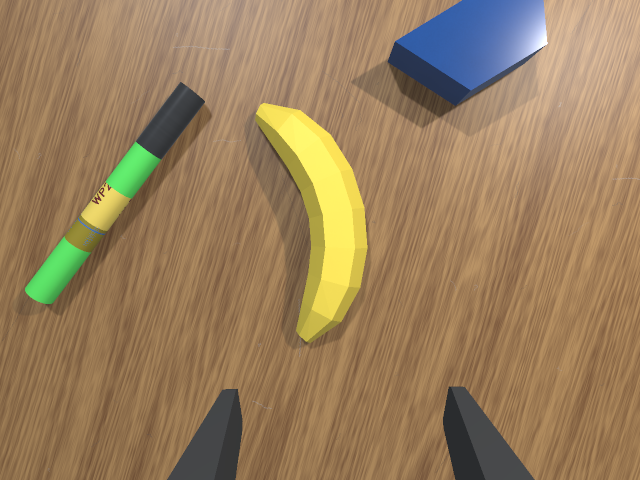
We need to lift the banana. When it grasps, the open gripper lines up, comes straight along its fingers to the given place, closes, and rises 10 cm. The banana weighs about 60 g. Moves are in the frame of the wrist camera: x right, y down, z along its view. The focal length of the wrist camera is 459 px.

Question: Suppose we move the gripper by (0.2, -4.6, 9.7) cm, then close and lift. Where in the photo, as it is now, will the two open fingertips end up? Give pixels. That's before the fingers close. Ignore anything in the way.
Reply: (278, 240) and (395, 239)

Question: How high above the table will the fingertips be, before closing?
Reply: 3.5 cm

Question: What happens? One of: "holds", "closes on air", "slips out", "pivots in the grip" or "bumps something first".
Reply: closes on air

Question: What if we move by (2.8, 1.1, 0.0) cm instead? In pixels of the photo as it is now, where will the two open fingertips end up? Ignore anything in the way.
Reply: (341, 445) and (547, 443)
